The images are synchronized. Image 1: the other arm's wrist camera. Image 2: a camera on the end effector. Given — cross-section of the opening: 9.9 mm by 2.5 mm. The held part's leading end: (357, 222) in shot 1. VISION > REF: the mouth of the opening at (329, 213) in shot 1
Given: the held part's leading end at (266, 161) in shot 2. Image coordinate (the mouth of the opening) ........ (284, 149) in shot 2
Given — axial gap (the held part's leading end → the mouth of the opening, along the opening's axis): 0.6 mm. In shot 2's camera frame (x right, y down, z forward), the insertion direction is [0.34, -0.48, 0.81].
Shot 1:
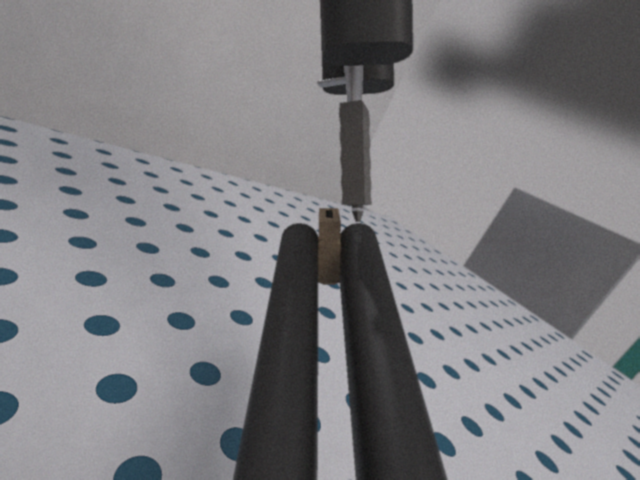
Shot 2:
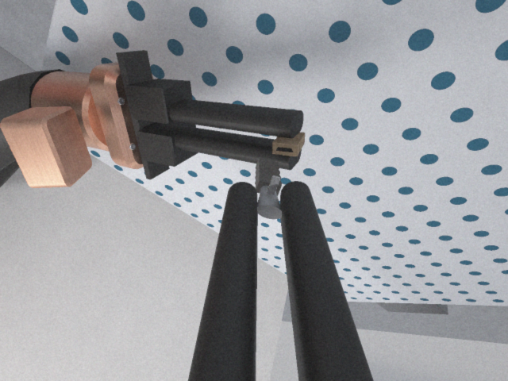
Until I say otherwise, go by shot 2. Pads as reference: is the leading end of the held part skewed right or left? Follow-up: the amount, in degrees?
0°
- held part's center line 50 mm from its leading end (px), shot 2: (269, 206)
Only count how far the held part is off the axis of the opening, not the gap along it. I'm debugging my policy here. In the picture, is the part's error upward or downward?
Downward
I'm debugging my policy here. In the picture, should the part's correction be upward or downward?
Upward
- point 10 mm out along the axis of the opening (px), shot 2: (279, 156)
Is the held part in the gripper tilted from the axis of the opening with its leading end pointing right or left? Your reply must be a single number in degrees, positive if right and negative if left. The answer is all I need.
-19
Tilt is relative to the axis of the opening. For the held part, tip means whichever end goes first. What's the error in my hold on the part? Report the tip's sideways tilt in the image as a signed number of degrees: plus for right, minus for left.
-19°
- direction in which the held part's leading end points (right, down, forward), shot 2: [0.02, -0.47, 0.88]
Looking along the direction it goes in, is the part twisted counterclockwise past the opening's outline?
No.
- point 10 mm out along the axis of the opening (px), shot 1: (329, 184)
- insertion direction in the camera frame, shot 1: [0.00, 0.93, 0.37]
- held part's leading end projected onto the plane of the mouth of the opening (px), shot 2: (267, 161)
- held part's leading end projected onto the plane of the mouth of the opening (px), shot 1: (357, 223)
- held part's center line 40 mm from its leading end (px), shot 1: (354, 89)
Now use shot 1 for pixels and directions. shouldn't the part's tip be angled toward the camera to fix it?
no
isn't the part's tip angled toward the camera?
yes
